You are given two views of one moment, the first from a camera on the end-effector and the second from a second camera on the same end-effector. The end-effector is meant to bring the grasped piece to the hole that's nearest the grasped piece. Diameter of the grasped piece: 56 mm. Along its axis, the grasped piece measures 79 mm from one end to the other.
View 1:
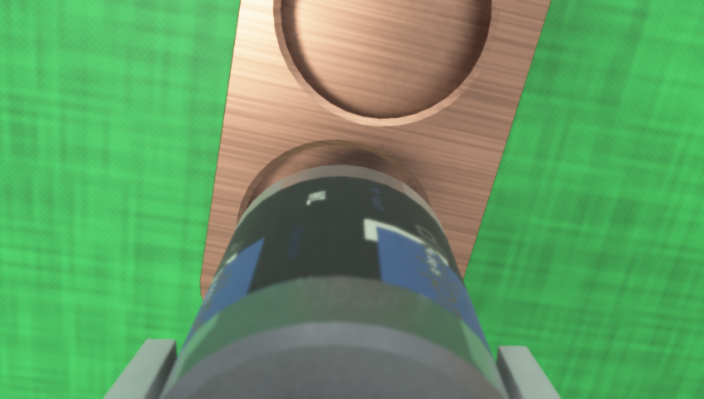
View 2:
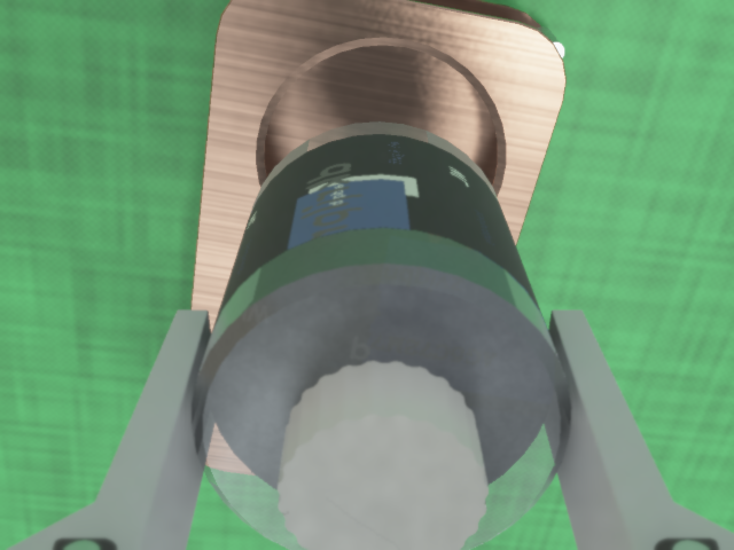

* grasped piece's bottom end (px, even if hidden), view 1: (339, 266)
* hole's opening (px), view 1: (336, 237)
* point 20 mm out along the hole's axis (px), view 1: (334, 264)
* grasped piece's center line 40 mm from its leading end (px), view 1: (337, 369)
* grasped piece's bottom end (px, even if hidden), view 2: (376, 242)
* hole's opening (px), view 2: (381, 163)
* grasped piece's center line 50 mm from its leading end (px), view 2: (379, 372)
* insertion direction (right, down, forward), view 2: [0.00, -0.51, 0.86]
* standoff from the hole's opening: 32.0 mm
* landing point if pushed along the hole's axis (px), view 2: (375, 183)
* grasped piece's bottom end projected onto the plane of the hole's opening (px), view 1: (341, 221)
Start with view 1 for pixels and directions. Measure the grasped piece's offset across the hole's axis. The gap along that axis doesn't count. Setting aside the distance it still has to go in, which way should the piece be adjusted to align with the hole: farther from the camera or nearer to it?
Farther
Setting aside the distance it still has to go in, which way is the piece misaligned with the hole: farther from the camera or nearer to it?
Nearer
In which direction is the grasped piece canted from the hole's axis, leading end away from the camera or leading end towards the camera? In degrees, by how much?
towards, 3°
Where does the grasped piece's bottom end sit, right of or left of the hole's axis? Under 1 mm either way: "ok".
right
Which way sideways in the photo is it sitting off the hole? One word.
right
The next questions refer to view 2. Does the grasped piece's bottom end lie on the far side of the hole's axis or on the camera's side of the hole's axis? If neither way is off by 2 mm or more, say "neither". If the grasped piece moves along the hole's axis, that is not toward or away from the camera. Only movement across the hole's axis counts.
far side
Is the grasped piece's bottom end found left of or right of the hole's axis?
left
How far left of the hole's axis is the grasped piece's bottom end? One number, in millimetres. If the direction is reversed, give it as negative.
1.6
